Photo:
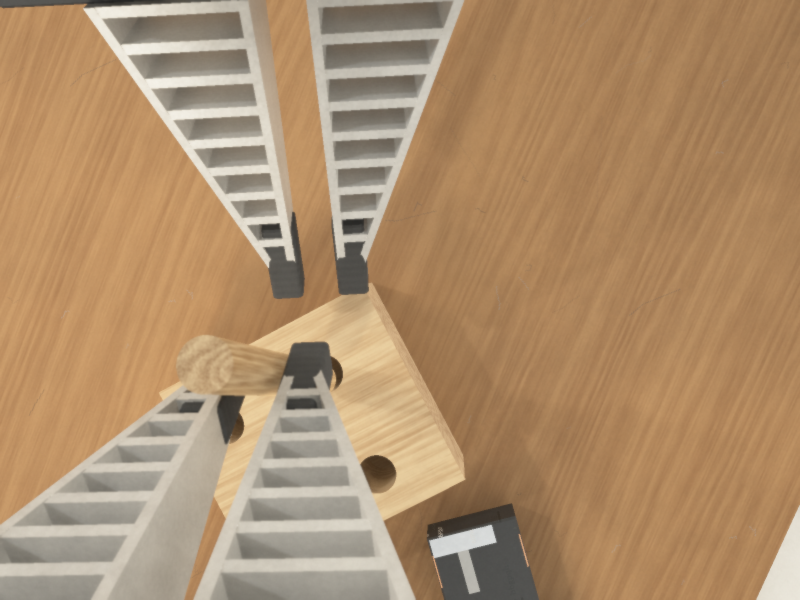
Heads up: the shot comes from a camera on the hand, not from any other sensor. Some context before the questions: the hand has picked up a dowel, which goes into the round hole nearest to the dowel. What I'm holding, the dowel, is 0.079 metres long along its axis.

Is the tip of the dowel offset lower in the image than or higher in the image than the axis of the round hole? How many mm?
0 mm
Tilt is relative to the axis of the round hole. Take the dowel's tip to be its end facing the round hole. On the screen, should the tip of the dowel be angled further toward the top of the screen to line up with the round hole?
Yes
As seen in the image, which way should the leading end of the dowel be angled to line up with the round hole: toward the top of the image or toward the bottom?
top
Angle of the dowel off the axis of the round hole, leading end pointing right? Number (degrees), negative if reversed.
2
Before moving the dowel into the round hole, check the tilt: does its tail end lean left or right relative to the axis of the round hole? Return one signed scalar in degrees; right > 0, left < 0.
-2
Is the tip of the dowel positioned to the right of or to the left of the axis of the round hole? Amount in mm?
0 mm
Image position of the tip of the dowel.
(318, 379)
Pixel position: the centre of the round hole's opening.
(323, 373)
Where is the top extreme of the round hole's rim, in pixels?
(323, 354)
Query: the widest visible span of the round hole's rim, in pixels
39 px
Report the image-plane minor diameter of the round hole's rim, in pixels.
38 px
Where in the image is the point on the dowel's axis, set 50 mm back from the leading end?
(261, 372)
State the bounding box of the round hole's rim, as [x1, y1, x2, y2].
[304, 354, 342, 393]
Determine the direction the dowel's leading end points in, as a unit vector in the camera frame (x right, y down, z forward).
[0.11, 0.14, 0.98]
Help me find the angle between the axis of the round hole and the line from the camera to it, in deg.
13°
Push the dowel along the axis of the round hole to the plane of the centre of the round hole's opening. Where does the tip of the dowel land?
(323, 375)
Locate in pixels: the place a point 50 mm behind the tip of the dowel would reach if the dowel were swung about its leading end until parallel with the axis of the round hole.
(271, 420)
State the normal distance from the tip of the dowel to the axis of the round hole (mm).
0 mm
